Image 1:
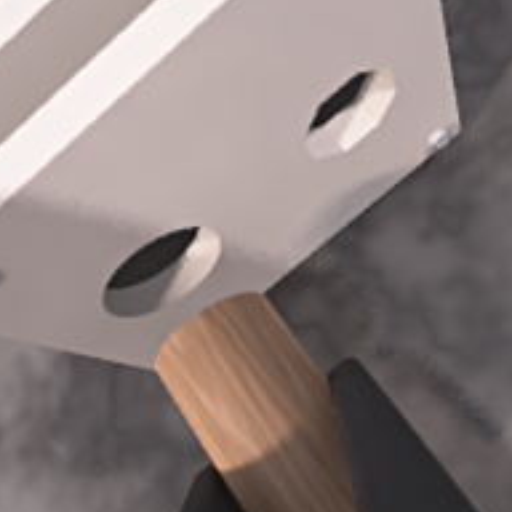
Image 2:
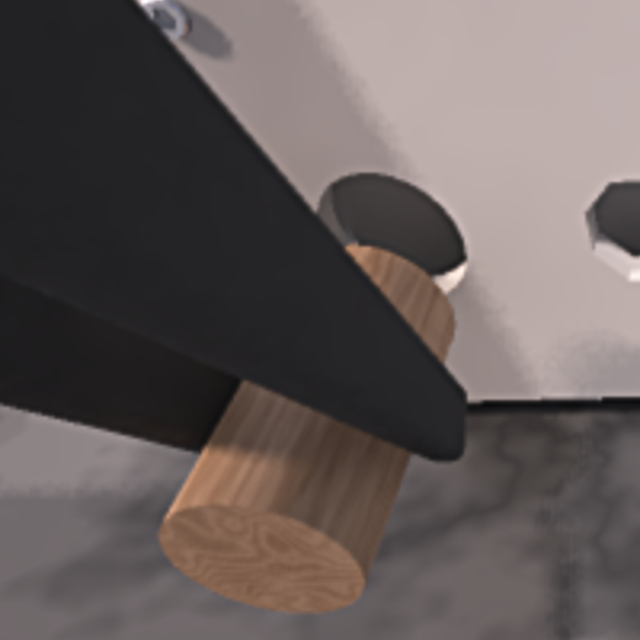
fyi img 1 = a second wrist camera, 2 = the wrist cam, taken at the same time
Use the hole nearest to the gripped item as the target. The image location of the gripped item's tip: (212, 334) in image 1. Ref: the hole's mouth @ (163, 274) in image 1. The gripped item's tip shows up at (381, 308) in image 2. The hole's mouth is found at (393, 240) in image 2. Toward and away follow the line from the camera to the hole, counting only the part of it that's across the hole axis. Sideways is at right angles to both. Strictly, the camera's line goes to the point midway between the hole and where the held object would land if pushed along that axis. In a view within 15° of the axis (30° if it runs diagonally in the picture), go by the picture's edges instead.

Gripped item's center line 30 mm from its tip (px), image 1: (310, 479)
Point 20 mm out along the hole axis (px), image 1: (223, 363)
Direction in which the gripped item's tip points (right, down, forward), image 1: [-0.55, -0.76, 0.35]
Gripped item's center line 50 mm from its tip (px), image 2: (268, 556)
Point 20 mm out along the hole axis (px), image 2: (357, 314)
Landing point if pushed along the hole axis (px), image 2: (403, 260)
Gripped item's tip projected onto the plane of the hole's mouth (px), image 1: (174, 278)
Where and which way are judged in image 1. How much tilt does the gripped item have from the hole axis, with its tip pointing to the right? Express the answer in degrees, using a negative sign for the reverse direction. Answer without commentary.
0
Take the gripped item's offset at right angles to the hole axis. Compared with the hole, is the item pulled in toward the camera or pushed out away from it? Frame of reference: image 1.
Pushed out
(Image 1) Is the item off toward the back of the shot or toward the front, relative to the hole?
Toward the back
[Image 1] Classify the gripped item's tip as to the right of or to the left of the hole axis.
Right
